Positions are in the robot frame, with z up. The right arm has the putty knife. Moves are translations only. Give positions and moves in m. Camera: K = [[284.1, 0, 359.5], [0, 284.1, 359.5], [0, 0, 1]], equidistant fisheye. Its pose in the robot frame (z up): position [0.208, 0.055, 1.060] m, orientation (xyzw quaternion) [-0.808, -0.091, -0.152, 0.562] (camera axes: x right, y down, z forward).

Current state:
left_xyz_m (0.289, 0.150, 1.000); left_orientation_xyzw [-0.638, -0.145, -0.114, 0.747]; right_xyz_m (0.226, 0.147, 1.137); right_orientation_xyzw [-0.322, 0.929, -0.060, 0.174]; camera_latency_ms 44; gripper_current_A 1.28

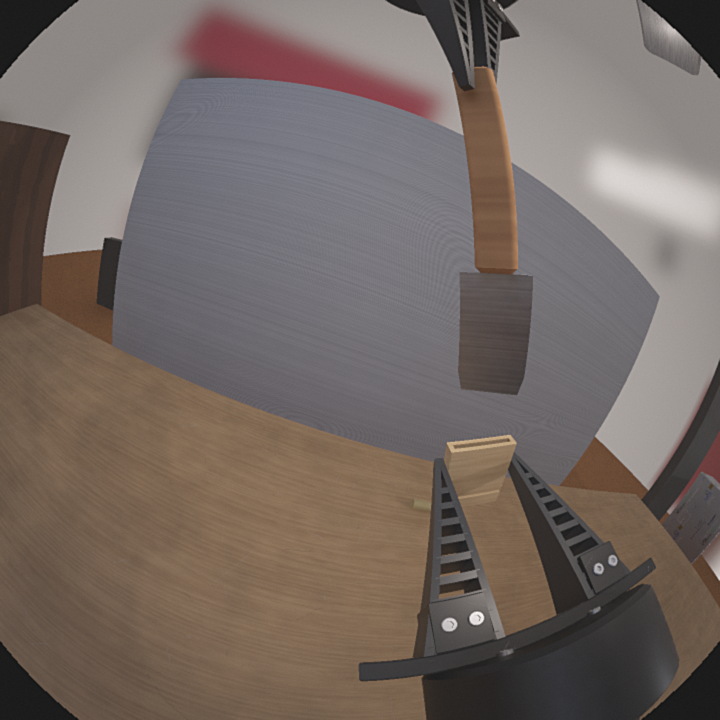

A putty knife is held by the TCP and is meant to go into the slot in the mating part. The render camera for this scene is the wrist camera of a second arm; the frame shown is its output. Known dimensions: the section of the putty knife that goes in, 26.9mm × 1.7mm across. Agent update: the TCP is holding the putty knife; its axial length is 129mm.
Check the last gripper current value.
1.28 A
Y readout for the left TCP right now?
0.150 m
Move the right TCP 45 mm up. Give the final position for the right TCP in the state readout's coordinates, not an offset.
(0.226, 0.147, 1.182)
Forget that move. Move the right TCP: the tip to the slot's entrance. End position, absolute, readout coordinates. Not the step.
(0.235, 0.144, 1.115)
